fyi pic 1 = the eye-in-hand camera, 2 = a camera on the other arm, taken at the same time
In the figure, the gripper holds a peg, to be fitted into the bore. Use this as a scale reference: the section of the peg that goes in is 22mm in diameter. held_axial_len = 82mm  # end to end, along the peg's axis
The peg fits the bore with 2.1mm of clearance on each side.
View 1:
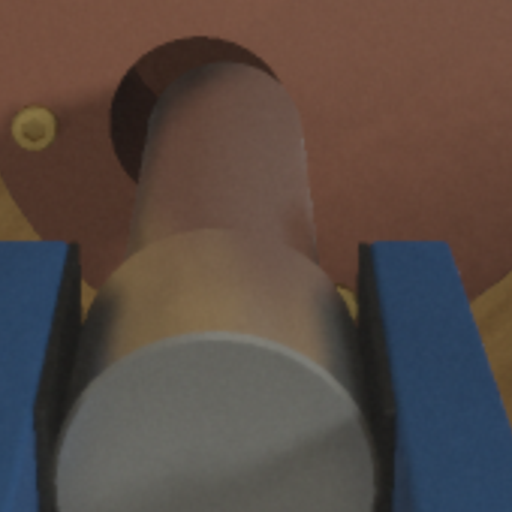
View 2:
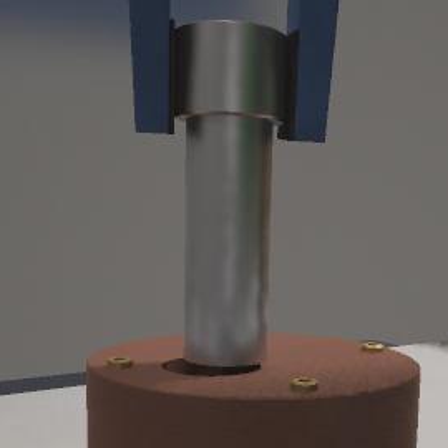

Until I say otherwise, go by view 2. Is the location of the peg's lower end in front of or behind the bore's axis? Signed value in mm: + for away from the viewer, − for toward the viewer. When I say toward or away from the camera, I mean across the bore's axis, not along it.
-0.7
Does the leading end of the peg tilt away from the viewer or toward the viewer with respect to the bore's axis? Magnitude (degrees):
0°
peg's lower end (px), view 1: (225, 136)
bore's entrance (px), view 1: (200, 124)
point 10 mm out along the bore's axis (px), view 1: (198, 150)
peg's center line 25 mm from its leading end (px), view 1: (223, 208)
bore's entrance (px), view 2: (211, 365)
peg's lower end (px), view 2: (225, 357)
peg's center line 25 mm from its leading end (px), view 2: (227, 263)
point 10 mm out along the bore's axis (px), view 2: (212, 328)
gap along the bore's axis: 2.2 mm
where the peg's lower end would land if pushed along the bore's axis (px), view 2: (225, 366)
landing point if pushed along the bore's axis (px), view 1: (225, 130)
